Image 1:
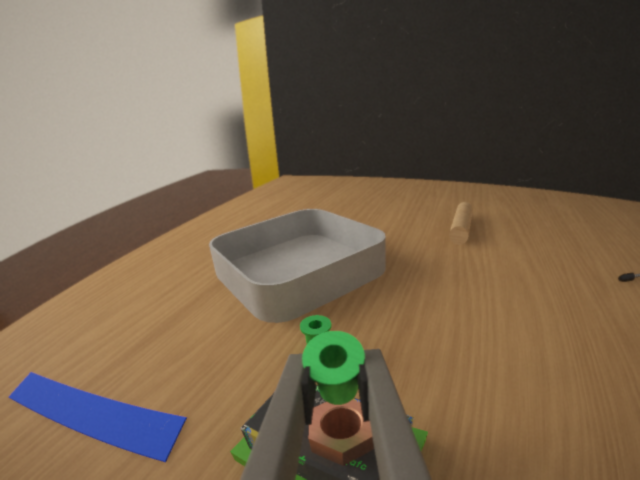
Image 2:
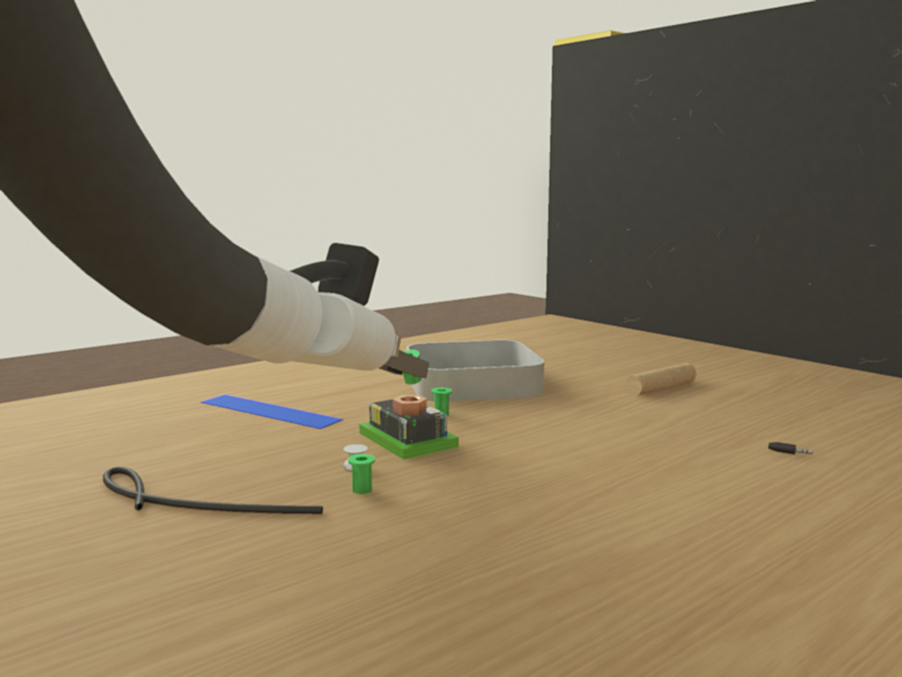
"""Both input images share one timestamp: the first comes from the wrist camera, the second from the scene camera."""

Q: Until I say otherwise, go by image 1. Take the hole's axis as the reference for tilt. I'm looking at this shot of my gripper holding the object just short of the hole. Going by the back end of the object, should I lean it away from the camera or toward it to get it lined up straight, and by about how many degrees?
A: Away from the camera, 16.9°
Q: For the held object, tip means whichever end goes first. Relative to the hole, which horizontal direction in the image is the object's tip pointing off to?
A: Right
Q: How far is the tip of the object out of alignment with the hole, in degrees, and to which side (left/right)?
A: 2.2 degrees, right
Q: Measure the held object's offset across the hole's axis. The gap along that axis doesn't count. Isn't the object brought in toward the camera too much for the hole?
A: No
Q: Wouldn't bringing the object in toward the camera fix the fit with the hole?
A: Yes
